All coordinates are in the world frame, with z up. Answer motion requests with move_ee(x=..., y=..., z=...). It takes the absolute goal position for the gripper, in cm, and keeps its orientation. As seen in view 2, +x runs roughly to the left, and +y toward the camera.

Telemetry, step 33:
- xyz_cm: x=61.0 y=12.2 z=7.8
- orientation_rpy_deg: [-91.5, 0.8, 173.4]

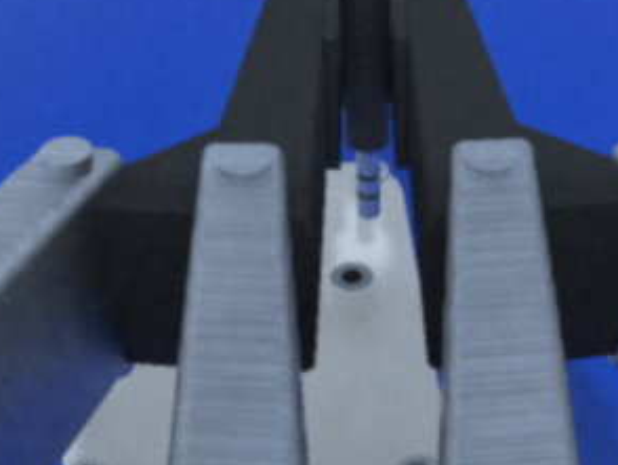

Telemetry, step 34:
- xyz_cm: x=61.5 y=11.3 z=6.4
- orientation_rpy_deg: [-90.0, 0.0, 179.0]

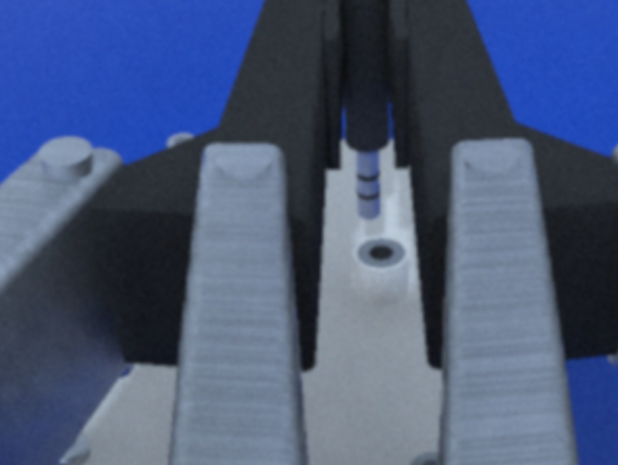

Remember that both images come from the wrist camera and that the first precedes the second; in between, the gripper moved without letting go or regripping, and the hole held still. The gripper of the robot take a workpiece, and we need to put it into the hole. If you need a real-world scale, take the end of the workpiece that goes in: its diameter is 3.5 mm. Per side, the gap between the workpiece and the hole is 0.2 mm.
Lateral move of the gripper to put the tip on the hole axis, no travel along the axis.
move_ee(x=61.3, y=11.3, z=6.4)

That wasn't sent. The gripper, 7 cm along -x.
move_ee(x=54.5, y=11.3, z=6.4)

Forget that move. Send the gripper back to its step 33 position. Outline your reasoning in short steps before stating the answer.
Now at x=61.5 y=11.3 z=6.4
Move by x=-0.5 y=0.9 z=1.4
x: 61.5 - 0.5 = 61.0
y: 11.3 + 0.9 = 12.2
z: 6.4 + 1.4 = 7.8
So: move_ee(x=61.0, y=12.2, z=7.8)

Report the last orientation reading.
[-90.0, 0.0, 179.0]
